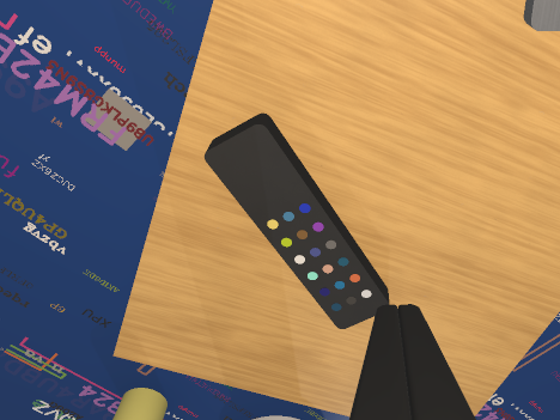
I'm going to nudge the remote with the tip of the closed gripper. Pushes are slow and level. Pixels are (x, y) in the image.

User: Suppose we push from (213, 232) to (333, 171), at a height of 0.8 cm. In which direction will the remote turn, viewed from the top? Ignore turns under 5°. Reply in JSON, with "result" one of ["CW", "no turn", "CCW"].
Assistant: {"result": "CW"}
